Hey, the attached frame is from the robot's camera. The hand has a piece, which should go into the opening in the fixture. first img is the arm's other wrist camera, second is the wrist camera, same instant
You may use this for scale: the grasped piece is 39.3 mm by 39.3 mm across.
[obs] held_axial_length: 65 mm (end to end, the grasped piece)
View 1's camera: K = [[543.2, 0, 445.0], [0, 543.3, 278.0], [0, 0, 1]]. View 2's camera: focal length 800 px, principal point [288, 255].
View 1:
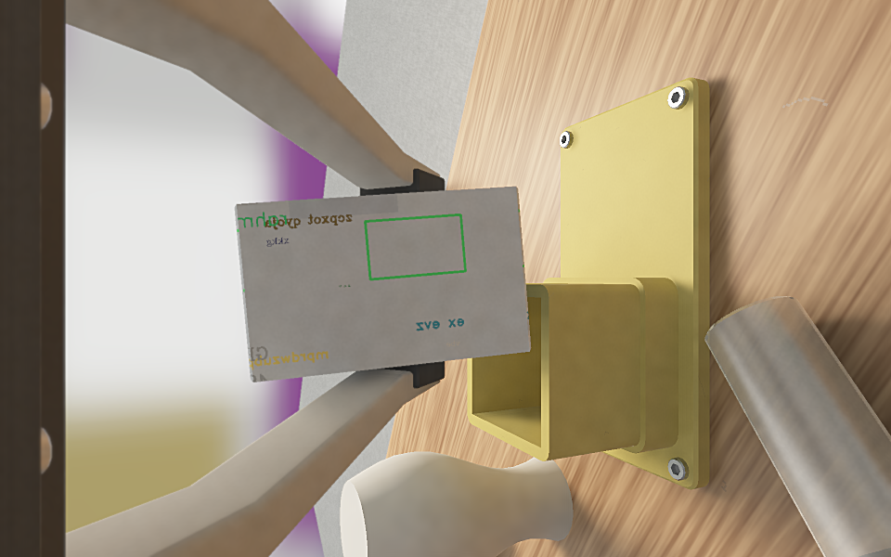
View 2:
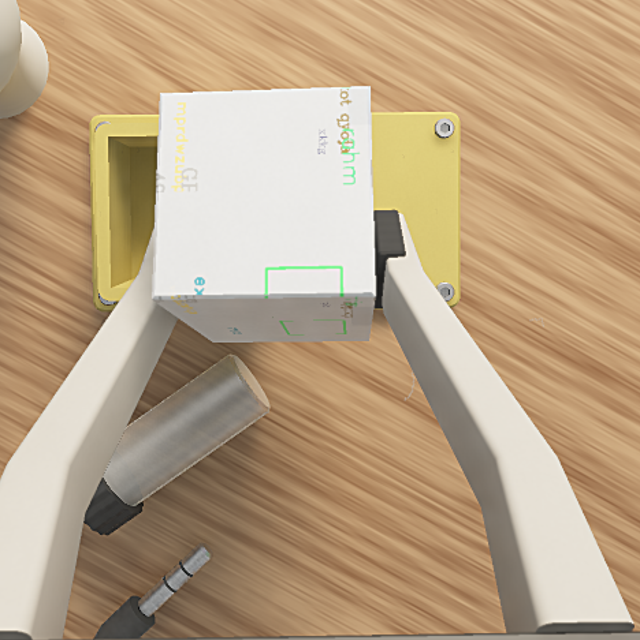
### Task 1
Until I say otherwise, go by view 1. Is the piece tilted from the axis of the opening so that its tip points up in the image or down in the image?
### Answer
up
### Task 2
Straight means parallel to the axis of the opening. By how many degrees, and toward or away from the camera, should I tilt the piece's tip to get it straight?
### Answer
16 degrees, away from the camera.
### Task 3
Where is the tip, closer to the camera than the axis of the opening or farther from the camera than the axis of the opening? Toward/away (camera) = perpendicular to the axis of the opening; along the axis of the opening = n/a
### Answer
closer
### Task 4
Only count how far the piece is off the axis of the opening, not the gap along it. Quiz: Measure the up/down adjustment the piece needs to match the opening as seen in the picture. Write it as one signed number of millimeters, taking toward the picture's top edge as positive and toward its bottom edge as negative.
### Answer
-26.6 mm
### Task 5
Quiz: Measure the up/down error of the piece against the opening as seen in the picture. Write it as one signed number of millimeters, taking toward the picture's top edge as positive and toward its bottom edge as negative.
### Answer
+26.6 mm
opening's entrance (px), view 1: [502, 362]
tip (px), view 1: [503, 269]
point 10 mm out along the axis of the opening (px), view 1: [473, 364]
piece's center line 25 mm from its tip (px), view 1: [412, 277]
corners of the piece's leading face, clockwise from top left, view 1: [482, 207], [518, 189], [531, 348], [492, 331]
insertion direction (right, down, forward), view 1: [0.91, 0.00, 0.42]
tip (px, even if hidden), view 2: [290, 266]
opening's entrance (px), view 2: [185, 211]
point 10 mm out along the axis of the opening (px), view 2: [180, 211]
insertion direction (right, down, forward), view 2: [-0.01, -0.05, 1.00]
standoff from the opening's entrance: 8.1 mm
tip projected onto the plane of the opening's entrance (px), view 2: [290, 264]
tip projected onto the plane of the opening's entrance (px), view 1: [529, 269]
